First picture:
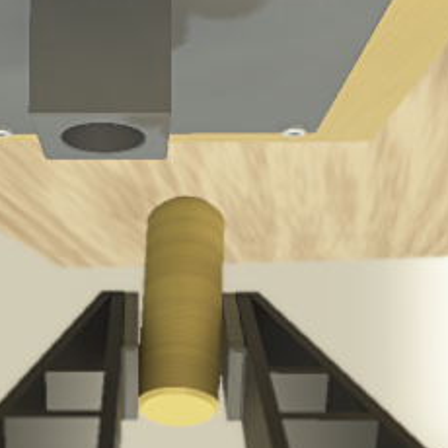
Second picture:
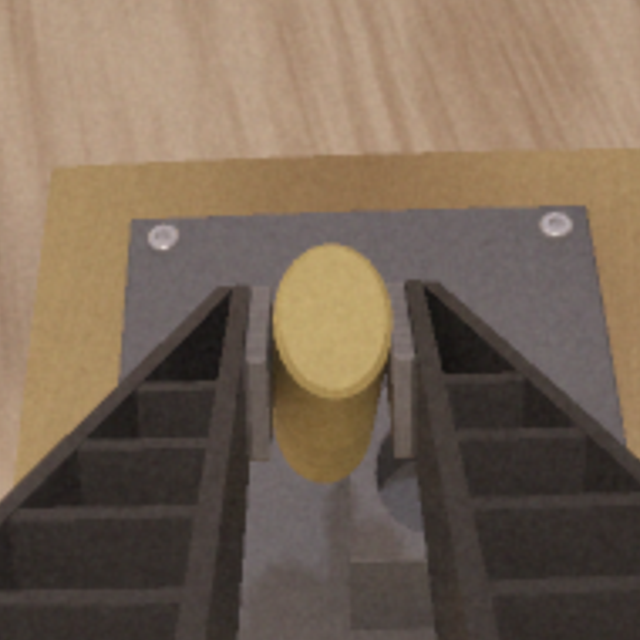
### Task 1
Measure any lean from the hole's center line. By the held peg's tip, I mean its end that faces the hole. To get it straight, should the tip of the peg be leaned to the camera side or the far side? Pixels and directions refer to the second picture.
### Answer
Lean it 16° to the camera side.

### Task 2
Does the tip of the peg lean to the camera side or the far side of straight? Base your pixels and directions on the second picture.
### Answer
It leans to the far side, by 16°.

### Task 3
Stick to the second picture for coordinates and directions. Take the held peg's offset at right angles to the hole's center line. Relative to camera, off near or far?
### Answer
Near

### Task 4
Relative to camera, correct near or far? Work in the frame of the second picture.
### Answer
Far

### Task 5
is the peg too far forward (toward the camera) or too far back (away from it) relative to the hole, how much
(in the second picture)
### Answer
too far forward, 0.9 mm

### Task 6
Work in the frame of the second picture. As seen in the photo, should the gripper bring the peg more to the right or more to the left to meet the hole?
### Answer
It should bring it more to the right.

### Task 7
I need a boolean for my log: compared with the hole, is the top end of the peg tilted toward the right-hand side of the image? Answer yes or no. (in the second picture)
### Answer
yes

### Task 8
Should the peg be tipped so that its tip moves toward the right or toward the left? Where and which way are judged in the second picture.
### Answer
Its tip should move toward the right.
